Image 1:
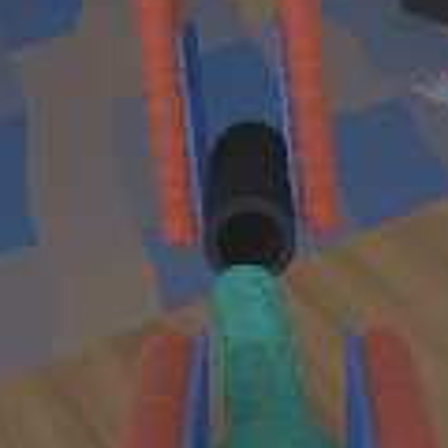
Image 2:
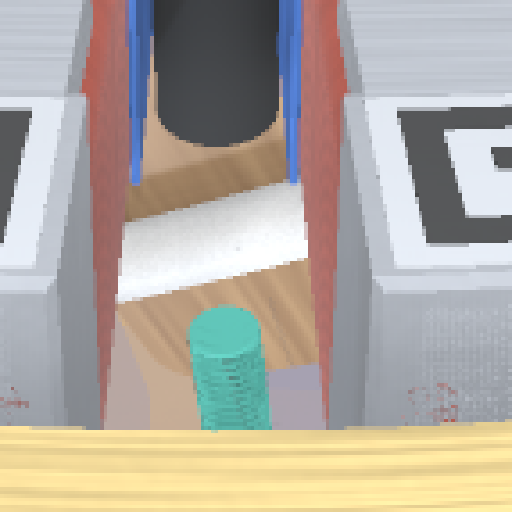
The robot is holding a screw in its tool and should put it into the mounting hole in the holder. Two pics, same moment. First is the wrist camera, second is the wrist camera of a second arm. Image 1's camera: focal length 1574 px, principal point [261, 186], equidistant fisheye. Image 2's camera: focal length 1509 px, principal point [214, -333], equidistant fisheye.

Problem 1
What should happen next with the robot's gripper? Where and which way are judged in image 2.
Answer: Tilt the screw's back end 4° left, pivoting on its tip. Move the screw 4.2 mm farther from the camera. Then slide it straight in.
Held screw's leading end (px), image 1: [246, 296]
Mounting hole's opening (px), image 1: [249, 242]
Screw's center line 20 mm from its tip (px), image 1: [259, 376]
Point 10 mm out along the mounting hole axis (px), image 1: [248, 272]
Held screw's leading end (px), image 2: [223, 330]
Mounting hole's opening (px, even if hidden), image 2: [217, 111]
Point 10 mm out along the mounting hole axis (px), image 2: [218, 187]
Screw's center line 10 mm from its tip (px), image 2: [231, 390]
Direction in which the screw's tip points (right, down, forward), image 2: [-0.09, -0.93, -0.37]
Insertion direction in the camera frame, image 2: [-0.01, -0.93, -0.36]
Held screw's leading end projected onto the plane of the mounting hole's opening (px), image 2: [221, 138]
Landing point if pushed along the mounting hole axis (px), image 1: [248, 210]
